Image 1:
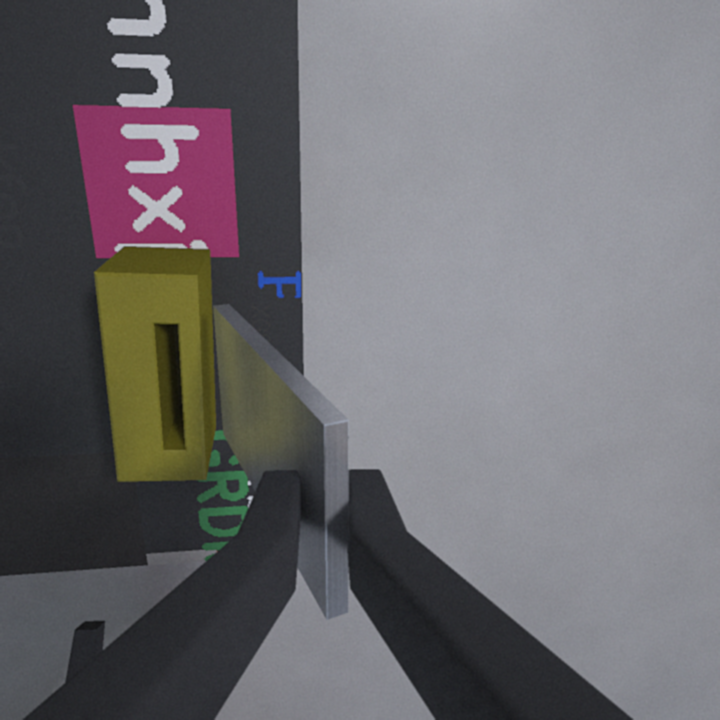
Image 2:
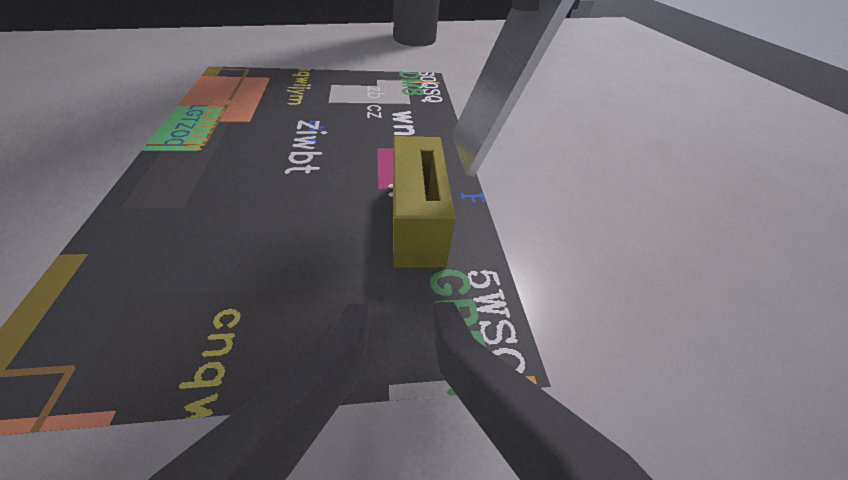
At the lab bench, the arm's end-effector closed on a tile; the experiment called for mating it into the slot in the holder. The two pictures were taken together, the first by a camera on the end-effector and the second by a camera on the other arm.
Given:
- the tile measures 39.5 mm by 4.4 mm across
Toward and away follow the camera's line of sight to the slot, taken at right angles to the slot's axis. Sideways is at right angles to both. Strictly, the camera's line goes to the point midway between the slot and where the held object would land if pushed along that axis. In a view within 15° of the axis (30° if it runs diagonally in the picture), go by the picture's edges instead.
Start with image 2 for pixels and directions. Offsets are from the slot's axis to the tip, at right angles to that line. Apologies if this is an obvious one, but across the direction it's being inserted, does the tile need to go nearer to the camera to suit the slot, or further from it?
nearer
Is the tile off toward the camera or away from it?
away
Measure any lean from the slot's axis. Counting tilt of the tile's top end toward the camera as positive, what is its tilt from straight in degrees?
-7°
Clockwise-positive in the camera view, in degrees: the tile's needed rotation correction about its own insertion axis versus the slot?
2°
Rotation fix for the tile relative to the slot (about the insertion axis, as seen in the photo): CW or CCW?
CW
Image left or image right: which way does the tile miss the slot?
Image right
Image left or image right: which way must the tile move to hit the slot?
Image left
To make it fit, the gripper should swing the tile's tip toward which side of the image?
Right
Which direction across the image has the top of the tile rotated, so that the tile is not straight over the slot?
Right
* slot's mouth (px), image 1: (170, 390)
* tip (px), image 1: (225, 371)
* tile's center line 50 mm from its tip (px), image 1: (280, 447)
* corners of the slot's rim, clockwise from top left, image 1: (153, 324), (177, 324), (185, 450), (163, 451)
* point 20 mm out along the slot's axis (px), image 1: (157, 423)
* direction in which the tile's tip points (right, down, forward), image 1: [-0.43, -0.31, 0.85]
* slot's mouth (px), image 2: (429, 172)
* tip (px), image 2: (461, 154)
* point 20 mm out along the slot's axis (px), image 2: (433, 137)
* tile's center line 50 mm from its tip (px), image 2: (512, 55)
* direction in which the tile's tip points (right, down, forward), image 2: [-0.37, 0.69, 0.62]
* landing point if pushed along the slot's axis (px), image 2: (460, 163)
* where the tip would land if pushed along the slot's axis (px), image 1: (227, 363)
